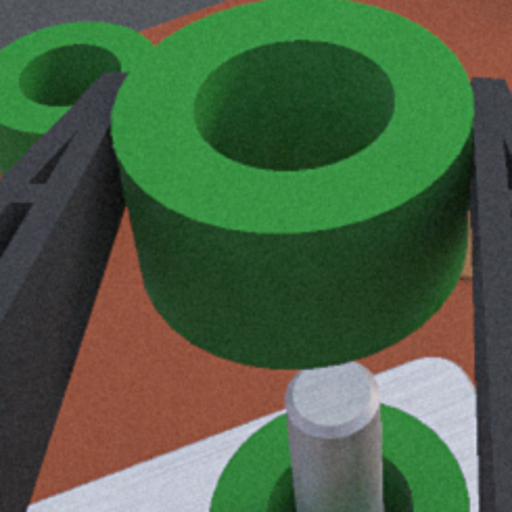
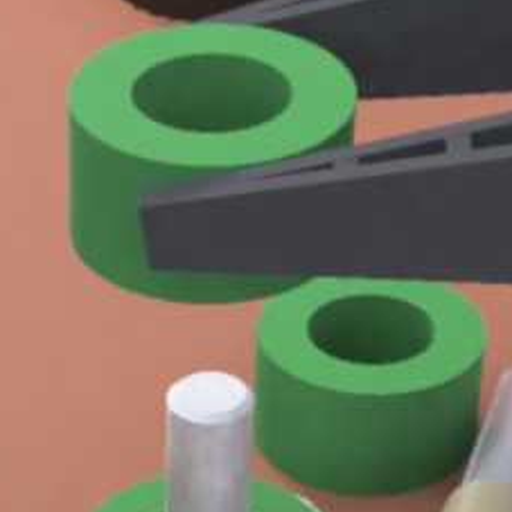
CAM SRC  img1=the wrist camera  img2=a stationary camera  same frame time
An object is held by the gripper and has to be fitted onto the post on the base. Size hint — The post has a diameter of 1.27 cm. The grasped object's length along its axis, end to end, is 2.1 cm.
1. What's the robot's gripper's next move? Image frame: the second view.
It's lined up and straight, so push it straight on.
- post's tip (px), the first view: (332, 391)
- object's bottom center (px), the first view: (305, 237)
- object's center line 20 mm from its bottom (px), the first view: (295, 110)
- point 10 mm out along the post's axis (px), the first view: (329, 344)
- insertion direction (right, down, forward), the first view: [-0.02, 0.79, 0.61]
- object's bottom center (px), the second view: (207, 230)
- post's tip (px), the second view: (210, 392)
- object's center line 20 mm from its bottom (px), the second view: (211, 101)
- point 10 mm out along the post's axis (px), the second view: (212, 334)
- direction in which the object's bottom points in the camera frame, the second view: [0.04, 0.74, 0.67]
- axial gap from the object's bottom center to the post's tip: 28.6 mm
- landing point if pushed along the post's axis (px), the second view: (203, 400)
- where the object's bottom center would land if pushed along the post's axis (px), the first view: (317, 384)
